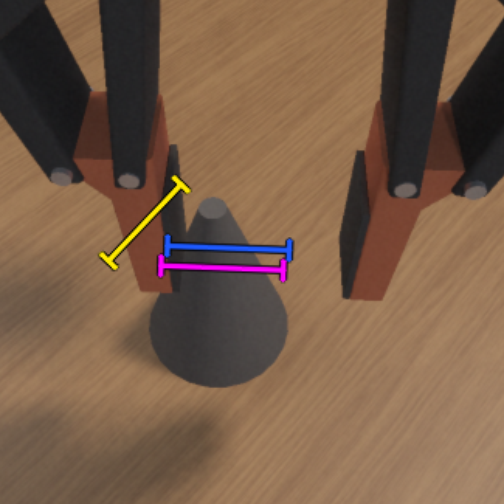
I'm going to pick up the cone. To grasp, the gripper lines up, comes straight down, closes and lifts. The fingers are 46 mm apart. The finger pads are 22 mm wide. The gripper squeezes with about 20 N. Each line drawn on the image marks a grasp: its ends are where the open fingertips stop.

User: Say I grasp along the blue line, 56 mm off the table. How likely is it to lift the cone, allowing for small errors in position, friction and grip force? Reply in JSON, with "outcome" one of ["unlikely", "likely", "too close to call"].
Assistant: {"outcome": "likely"}
